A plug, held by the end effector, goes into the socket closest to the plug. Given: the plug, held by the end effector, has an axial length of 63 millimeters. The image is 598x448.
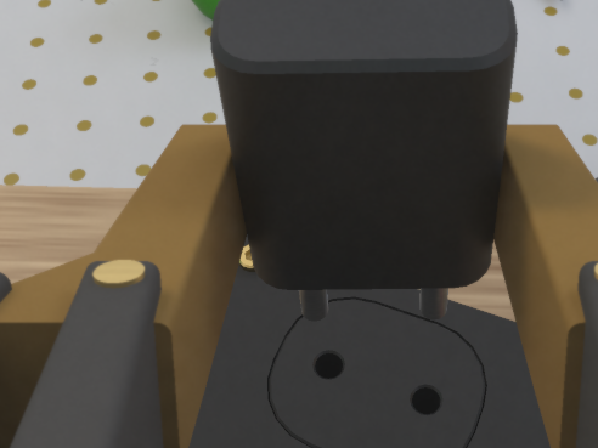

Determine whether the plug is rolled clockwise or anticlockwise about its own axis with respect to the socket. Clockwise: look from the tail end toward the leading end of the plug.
Anticlockwise
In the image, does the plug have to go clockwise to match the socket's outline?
Yes.
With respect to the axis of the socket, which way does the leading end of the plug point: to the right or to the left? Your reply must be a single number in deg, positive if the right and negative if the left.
1.3
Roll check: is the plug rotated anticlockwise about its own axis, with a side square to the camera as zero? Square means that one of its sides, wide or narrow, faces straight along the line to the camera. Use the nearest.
No
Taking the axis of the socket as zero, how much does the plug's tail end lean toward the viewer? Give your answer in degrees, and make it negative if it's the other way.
-0.8
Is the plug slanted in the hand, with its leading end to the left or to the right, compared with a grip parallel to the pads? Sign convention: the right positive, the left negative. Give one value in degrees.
1.3
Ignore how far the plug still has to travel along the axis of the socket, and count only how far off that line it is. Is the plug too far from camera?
No
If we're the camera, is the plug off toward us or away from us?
toward us
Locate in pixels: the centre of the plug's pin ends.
[374, 310]
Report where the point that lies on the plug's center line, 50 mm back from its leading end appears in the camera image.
[366, 97]
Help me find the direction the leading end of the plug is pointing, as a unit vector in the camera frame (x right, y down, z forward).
[0.02, 0.67, 0.74]
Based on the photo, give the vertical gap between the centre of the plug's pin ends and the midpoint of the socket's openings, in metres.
0.0276 m
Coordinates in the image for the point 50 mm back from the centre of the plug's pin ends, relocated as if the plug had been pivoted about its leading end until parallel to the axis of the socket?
[375, 101]
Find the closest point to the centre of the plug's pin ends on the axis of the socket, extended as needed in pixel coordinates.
[377, 303]
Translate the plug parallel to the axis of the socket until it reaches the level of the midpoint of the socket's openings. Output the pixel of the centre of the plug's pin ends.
[373, 388]
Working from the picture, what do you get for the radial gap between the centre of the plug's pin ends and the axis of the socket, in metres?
0.0014 m
